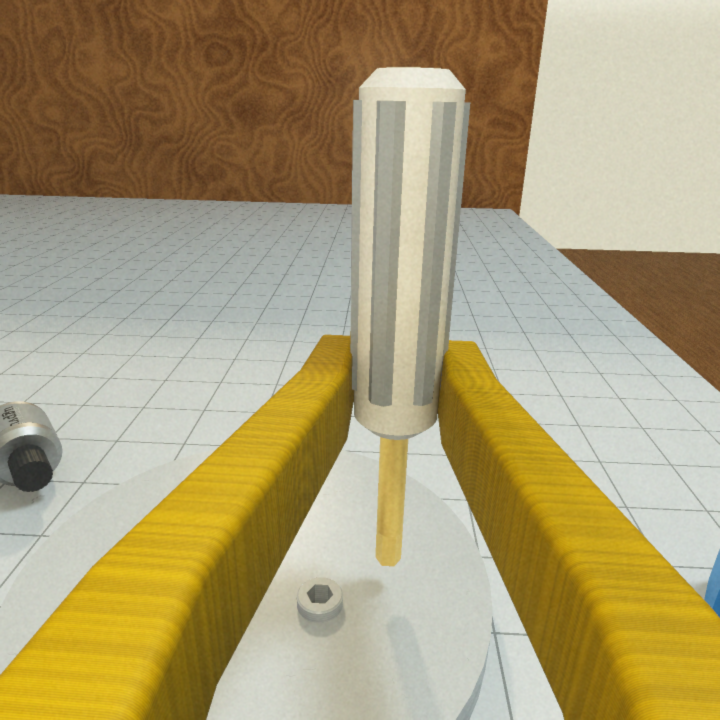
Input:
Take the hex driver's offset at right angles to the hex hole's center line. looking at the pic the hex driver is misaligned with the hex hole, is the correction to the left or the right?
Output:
to the left

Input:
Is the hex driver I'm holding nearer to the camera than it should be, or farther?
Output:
It's farther than it should be.

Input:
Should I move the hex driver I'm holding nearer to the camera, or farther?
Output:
I should move it nearer.
